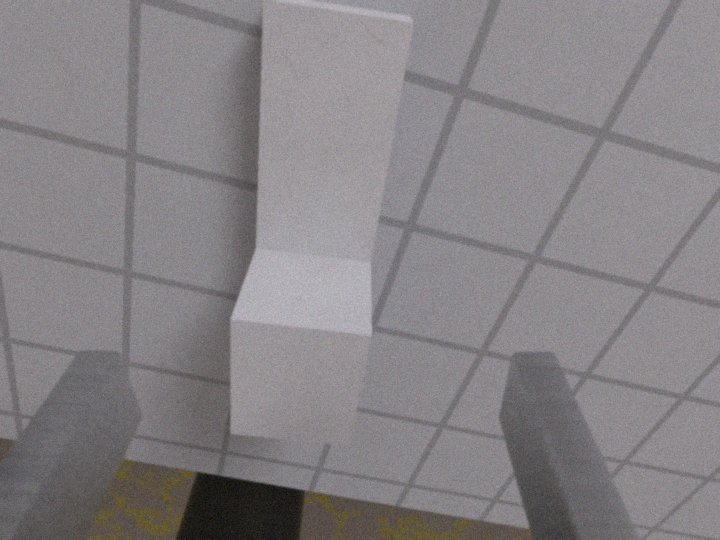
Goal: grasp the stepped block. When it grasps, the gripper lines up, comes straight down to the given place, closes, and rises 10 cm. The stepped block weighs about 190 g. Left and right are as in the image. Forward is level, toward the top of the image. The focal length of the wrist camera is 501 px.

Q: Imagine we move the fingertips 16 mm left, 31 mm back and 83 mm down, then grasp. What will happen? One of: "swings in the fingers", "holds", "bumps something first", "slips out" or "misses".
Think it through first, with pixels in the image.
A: Open fingertips: (196, 281) and (399, 281)
Their height above the table: 26 mm
Way in: clear.
The fingers overlap it by 35 mm from their tips.
Width at the pads: 46 mm
Once gripped, the pads press on it head-on.
Weight: about 190 g
Center of mass: (310, 278), 3 mm horizontally from the middle of where it's gripped
The pads can hold that.
Answer: holds
